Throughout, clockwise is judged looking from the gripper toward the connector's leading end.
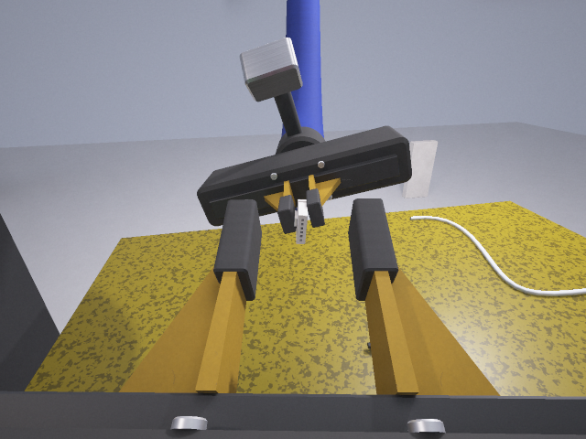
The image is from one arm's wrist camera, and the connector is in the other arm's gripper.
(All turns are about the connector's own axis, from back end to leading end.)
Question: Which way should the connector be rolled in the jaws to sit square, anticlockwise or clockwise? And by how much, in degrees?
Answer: clockwise, 19.1 degrees
